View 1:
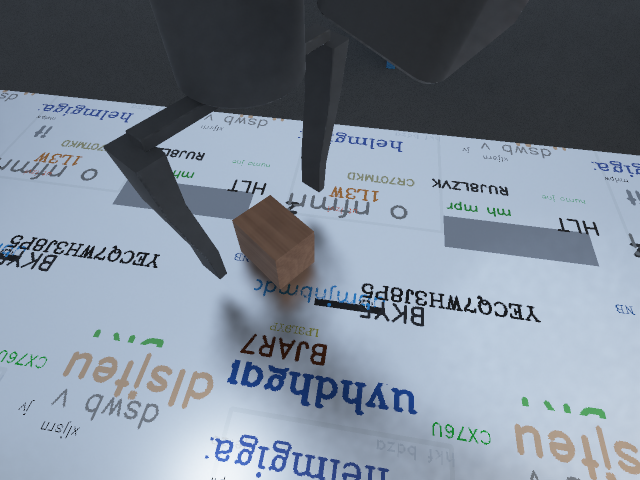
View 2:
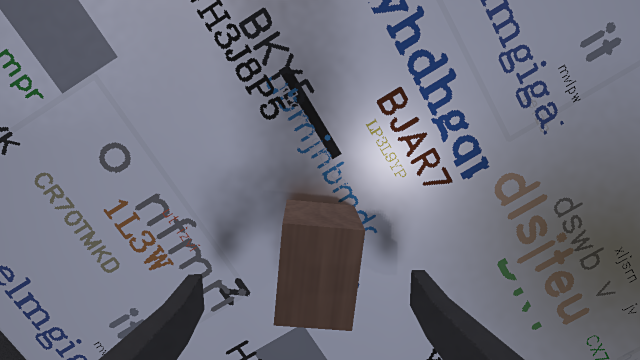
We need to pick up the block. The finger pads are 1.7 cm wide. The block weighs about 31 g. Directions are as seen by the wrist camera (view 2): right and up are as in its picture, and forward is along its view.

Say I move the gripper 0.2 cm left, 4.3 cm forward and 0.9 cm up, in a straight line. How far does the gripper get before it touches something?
About 2.8 cm

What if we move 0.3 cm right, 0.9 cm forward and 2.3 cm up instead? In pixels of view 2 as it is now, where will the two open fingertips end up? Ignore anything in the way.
(215, 234) and (411, 231)

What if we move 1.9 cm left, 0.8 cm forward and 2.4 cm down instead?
(166, 340) and (364, 335)

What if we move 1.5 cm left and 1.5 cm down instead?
(167, 328) and (374, 323)
